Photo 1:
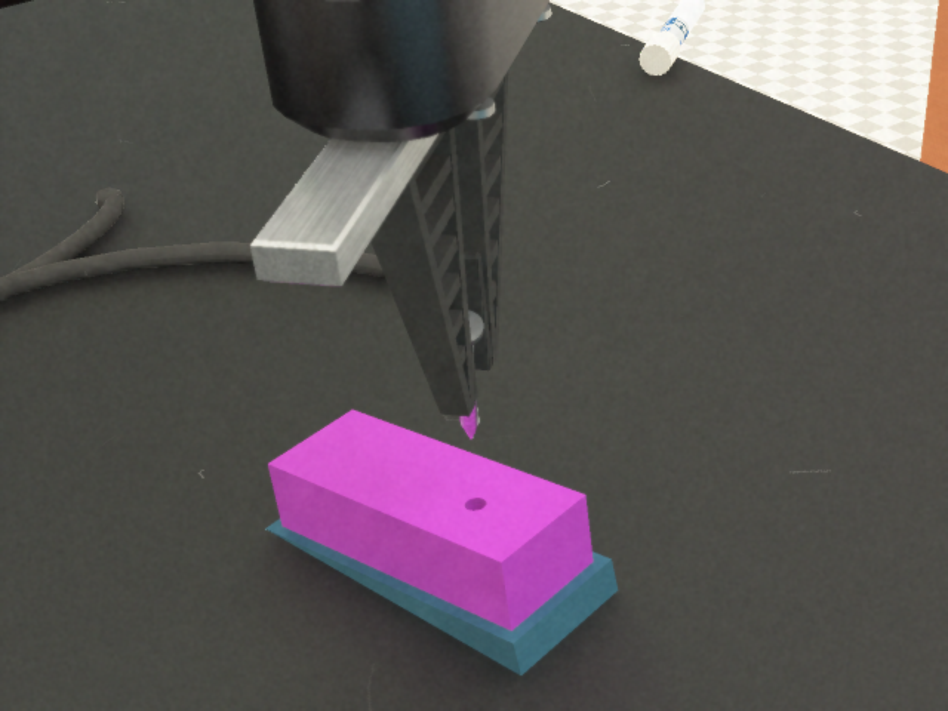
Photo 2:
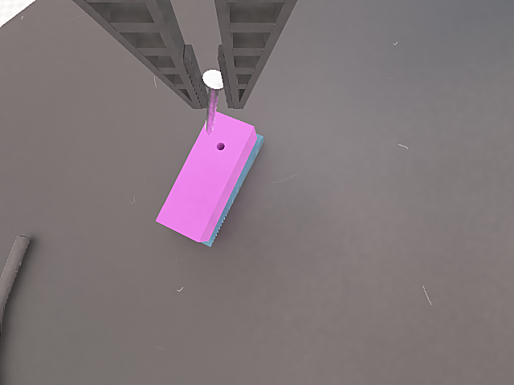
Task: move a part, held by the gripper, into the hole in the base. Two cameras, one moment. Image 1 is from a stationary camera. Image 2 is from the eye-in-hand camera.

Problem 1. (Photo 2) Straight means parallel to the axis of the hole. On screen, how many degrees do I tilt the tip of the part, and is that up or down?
10°, up
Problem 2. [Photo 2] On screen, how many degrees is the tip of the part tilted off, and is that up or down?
10°, down
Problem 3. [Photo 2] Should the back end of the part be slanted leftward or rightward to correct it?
It should be slanted leftward.
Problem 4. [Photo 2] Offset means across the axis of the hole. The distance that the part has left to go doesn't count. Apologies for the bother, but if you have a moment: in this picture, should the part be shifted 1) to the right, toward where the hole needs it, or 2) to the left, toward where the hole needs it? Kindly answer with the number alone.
1
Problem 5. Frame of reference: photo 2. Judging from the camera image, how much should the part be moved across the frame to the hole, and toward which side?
2 mm toward the right
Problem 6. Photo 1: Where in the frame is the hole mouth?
(475, 504)
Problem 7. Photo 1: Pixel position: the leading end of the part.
(471, 437)
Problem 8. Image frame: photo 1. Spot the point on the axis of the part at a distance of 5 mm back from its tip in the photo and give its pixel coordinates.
(469, 422)
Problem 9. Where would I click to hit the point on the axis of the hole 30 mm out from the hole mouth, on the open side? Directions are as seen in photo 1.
(454, 366)
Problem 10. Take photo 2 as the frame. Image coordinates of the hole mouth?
(220, 146)
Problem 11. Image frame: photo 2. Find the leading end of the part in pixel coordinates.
(208, 134)
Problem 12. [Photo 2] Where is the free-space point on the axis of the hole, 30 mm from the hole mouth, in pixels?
(200, 118)
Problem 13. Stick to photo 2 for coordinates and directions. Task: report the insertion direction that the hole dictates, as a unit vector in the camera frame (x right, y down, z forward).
[0.10, 0.16, 0.98]
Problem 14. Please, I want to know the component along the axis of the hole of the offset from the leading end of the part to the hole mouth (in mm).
14 mm
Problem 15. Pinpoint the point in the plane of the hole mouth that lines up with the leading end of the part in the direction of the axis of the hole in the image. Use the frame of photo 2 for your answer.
(216, 145)
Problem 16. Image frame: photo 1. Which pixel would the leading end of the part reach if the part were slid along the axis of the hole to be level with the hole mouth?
(480, 498)
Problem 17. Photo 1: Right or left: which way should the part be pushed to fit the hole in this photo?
It should be pushed to the left.
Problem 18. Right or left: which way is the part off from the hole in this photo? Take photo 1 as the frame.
It's off to the right.
